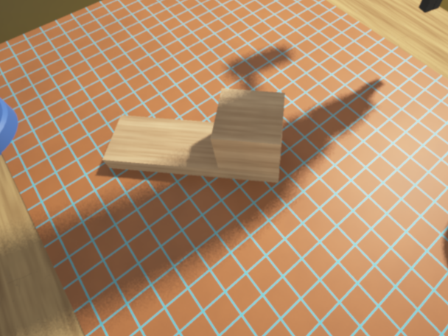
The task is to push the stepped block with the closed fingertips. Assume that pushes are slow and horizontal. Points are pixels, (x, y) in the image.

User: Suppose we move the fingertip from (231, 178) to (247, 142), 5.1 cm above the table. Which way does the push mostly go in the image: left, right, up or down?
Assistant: up

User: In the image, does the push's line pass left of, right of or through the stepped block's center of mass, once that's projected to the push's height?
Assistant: Right of it

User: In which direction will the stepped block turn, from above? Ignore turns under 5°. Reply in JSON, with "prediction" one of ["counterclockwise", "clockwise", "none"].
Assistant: {"prediction": "counterclockwise"}
